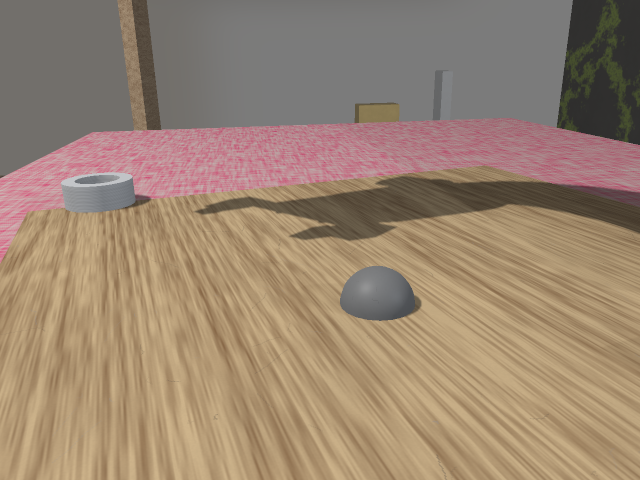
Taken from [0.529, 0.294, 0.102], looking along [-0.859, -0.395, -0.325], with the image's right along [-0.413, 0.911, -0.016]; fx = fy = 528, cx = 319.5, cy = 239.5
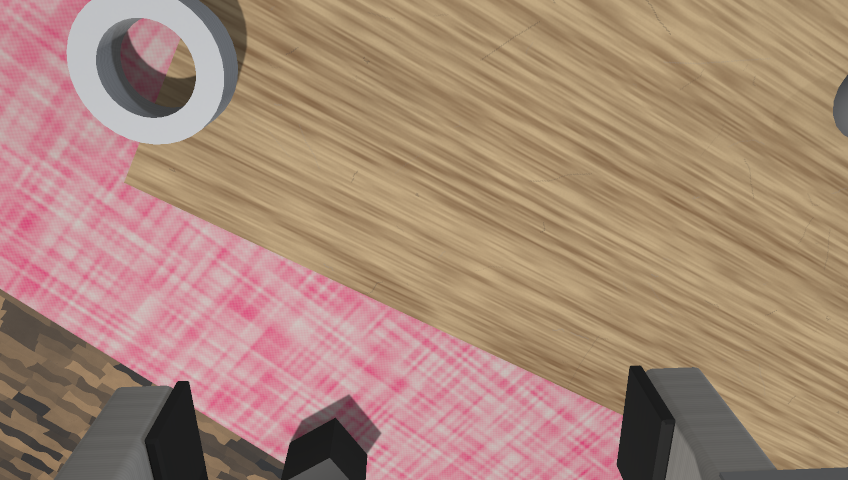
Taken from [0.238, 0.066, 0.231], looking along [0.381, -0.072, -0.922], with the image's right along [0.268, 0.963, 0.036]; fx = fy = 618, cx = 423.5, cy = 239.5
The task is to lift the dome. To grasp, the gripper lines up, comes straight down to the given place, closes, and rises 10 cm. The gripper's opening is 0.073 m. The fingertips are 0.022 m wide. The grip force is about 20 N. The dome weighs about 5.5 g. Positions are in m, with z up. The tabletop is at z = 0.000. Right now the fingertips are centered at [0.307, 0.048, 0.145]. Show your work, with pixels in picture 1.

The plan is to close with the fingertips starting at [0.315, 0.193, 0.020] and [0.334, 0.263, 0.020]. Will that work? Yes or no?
Open fingertips: [313, 242] and [457, 278]
Their height above the table: 0.020 m
Way in: clear.
Between the pads: nothing. They close 0.004 m short of it.
Answer: No
